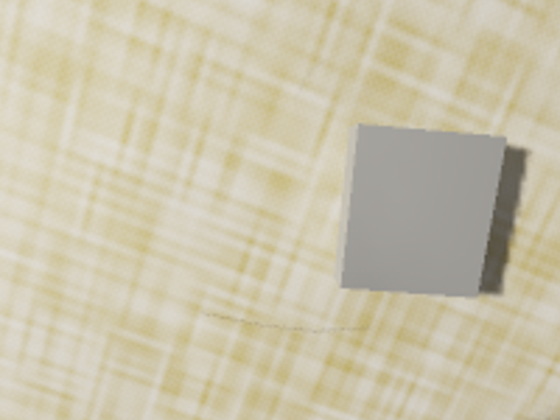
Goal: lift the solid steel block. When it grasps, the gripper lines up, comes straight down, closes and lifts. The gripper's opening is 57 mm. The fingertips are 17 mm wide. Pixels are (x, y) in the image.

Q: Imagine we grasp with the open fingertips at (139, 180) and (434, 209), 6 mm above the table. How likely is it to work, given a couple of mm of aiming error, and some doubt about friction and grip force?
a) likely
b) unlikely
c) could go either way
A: b
